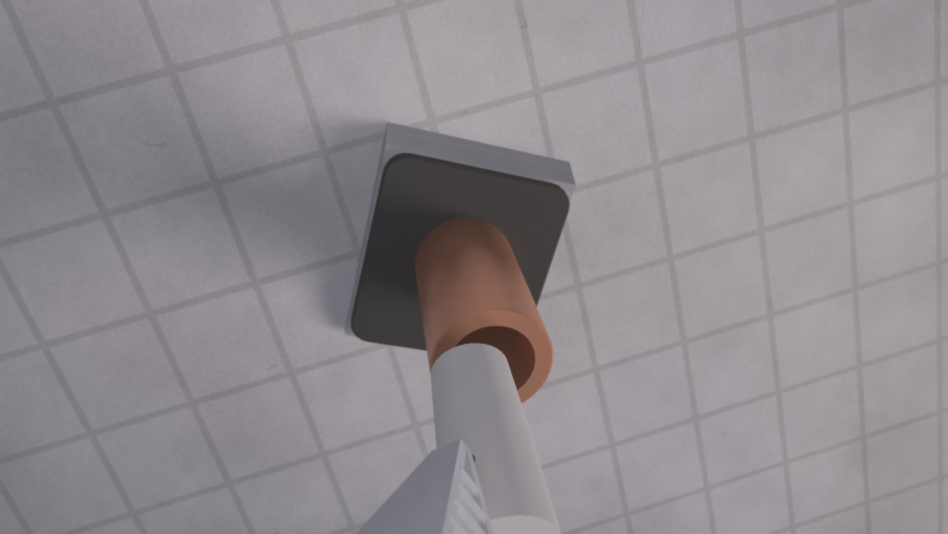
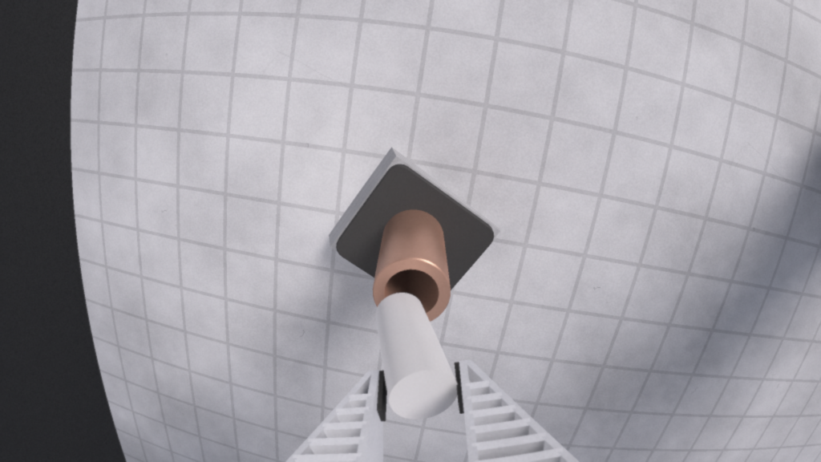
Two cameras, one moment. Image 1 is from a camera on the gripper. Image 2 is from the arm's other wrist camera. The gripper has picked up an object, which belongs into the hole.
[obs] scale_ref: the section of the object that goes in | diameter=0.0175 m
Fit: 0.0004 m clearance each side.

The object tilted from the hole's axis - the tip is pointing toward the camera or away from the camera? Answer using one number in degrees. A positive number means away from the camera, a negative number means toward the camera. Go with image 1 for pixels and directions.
-12
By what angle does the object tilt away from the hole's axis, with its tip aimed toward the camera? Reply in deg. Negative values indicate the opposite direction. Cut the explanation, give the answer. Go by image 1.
12
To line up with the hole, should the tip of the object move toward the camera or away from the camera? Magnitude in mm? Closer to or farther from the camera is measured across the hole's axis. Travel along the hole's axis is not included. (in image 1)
Away, 3.2 mm
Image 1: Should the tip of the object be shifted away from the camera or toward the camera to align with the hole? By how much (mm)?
Away, 3.2 mm
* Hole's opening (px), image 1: (492, 363)
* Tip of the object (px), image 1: (469, 371)
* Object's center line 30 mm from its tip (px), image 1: (495, 501)
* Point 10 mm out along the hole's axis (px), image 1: (500, 392)
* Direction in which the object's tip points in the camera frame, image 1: [-0.15, -0.62, 0.77]
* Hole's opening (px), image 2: (411, 293)
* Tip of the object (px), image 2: (399, 312)
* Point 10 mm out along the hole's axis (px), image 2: (411, 309)
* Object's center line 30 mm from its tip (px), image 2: (417, 374)
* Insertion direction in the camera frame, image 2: [0.02, -0.37, 0.93]
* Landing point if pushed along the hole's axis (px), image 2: (399, 304)
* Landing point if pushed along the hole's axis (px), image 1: (466, 357)
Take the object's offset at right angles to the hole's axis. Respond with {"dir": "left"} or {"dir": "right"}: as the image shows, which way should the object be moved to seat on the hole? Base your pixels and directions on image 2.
{"dir": "right"}
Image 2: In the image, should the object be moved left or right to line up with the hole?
Right
